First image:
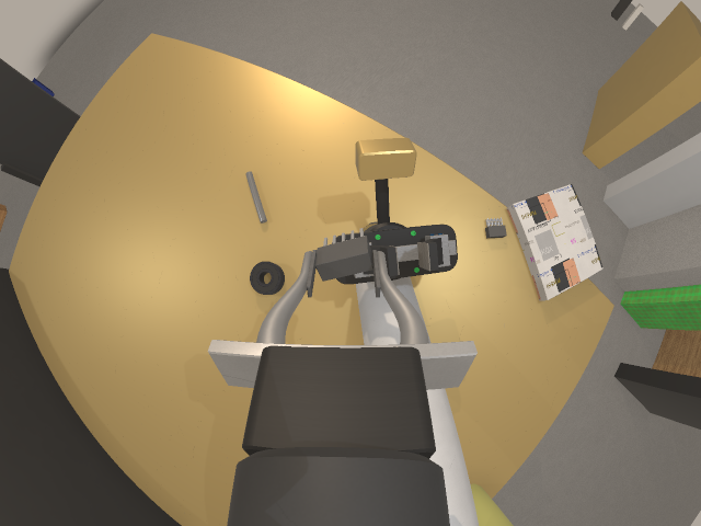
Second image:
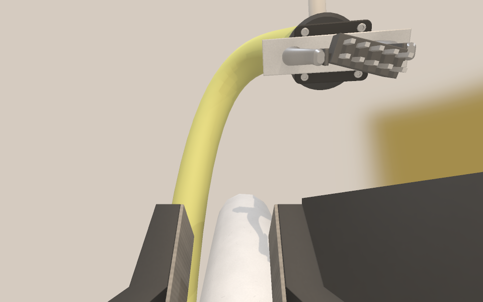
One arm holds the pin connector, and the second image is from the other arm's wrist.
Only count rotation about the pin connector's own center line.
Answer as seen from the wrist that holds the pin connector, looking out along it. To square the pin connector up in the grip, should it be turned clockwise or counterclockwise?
Clockwise

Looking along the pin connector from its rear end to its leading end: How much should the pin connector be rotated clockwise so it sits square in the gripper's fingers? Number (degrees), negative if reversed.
16.9

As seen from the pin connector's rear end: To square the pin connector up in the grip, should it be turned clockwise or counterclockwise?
Clockwise

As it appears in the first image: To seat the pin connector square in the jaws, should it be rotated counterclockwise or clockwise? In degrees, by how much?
16.9° clockwise

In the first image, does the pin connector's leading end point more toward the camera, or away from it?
Away
